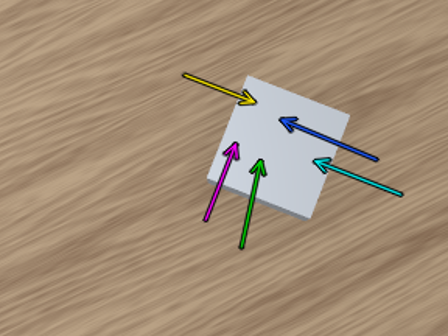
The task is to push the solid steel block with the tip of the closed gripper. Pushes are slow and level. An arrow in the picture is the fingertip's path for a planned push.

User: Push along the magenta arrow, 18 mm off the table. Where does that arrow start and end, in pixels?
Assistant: From [205, 220] to [235, 144]

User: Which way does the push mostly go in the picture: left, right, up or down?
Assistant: up

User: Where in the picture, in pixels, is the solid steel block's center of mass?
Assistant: [277, 150]

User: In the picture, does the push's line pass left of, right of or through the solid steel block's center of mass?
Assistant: Left of it

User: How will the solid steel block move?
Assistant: It slides, and turns clockwise by about 35° (seen from above).
